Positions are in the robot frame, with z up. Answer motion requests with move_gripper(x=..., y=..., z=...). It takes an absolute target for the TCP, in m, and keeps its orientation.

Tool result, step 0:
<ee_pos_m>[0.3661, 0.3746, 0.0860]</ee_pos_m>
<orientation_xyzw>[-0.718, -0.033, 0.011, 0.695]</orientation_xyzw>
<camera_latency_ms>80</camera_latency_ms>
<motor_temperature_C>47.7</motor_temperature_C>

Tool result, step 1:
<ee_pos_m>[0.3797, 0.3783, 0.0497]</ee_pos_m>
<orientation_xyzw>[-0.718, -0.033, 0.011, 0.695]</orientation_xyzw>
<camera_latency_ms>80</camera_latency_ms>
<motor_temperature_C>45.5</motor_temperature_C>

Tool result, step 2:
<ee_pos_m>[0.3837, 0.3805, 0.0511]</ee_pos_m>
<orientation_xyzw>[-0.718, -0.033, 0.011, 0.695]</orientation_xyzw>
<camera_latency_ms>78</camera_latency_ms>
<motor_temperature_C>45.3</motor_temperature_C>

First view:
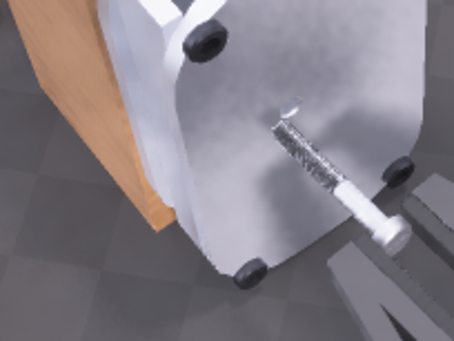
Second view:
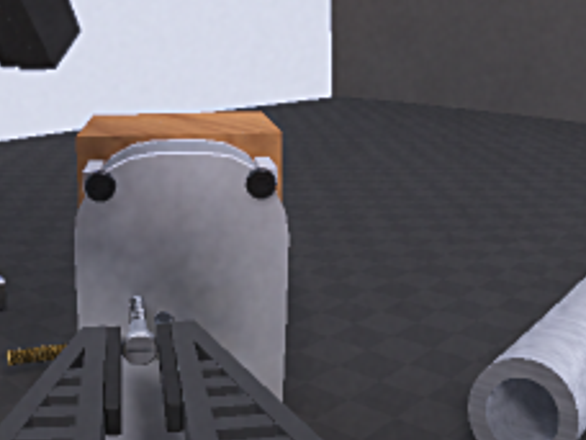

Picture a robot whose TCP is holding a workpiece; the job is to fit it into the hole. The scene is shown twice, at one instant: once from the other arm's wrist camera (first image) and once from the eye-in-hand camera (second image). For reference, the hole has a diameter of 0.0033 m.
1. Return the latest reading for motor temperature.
45.3 C
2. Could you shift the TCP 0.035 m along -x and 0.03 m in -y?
move_gripper(x=0.3487, y=0.3505, z=0.0511)
